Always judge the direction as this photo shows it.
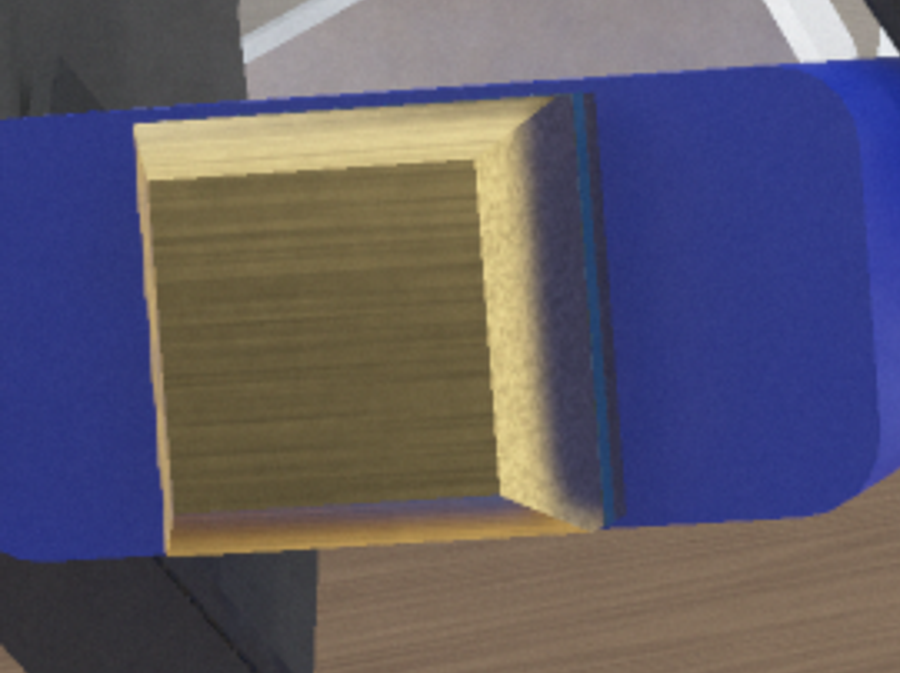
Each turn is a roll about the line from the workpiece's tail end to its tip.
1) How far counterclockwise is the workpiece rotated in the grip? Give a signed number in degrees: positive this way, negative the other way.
-25
